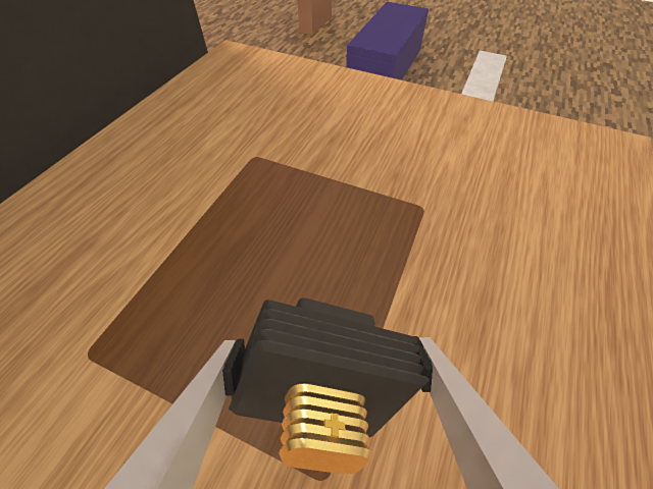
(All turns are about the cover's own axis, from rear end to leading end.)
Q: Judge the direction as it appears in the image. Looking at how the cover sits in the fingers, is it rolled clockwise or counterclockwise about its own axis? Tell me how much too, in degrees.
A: 22° clockwise
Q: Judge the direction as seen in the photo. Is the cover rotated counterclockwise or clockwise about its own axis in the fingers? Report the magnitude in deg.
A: 22° clockwise
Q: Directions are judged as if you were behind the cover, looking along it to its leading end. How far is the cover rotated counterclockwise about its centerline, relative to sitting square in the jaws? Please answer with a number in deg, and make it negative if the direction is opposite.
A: -22
